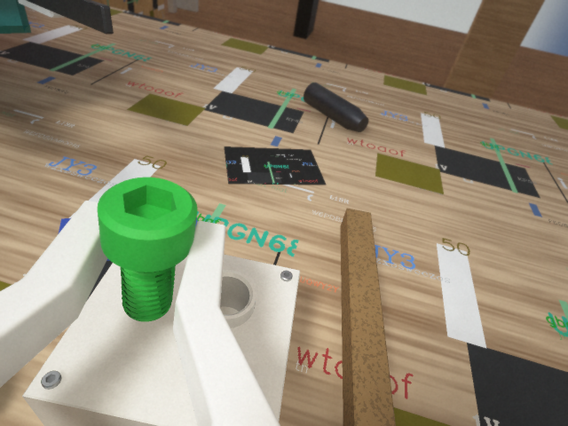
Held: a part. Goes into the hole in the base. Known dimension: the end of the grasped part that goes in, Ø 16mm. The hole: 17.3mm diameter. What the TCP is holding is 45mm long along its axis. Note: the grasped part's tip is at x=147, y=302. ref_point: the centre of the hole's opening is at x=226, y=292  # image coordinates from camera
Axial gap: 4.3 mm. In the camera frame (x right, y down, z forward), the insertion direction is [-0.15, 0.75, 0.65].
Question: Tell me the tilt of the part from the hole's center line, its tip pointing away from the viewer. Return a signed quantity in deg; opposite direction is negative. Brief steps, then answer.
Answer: Tip at x=147, y=302
30 mm back along its center line: x=149, y=240
If it were straight, that would be at x=138, y=240
The difference has a component of 0.0 px toward the viewer
At about 2.53 px/mm, that's 0.0 / 2.53 = 0.0 mm
Its rear end leans asin(0.0 / 30) = 0° that way
Answer: 0
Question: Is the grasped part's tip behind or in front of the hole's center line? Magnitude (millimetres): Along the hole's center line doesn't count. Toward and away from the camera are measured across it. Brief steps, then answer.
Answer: Tip at x=147, y=302, hole at x=226, y=292
Gap along the axis ≈ 4.3 mm
Pushed straight in, it lands at x=149, y=309
Its miss has a component of 10.2 px toward the viewer
Scale that way ≈ 2.33 px/mm
Offset = 10.2 / 2.33 = 4.4 mm
Answer: in front, 4.4 mm
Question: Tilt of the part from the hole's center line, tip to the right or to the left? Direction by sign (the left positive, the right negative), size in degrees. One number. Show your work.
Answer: Tip at x=147, y=302
30 mm back along its center line: x=149, y=240
If it were straight, that would be at x=138, y=240
The difference has a component of 10.5 px to the right
At about 3.74 px/mm, that's 10.5 / 3.74 = 2.8 mm
Its rear end leans asin(2.8 / 30) = 5° that way, so its tip points to the left
Answer: 5
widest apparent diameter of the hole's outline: 47 px
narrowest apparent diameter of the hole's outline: 38 px
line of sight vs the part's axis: 35°
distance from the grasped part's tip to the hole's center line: 27.5 mm
